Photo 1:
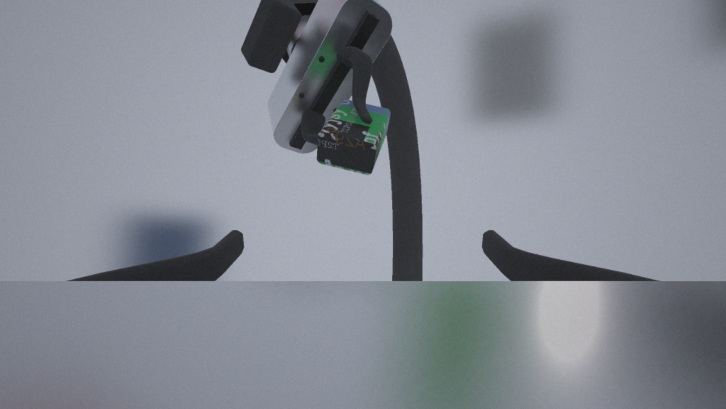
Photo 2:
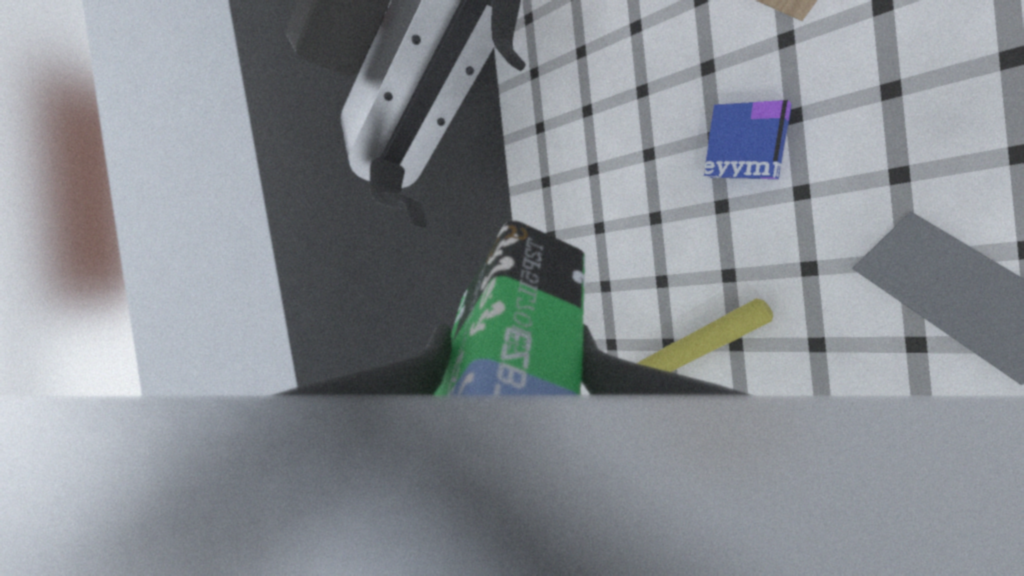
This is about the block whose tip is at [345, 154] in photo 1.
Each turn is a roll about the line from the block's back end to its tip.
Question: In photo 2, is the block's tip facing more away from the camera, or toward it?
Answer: away
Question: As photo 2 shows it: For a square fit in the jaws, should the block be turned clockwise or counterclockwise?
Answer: counterclockwise
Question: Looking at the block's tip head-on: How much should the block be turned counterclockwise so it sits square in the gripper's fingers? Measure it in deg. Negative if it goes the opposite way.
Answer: -25
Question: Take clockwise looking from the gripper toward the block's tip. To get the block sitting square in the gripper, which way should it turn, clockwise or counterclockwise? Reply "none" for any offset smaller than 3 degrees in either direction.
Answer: counterclockwise
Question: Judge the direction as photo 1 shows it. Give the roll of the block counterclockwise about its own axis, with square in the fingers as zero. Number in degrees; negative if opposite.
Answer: 25
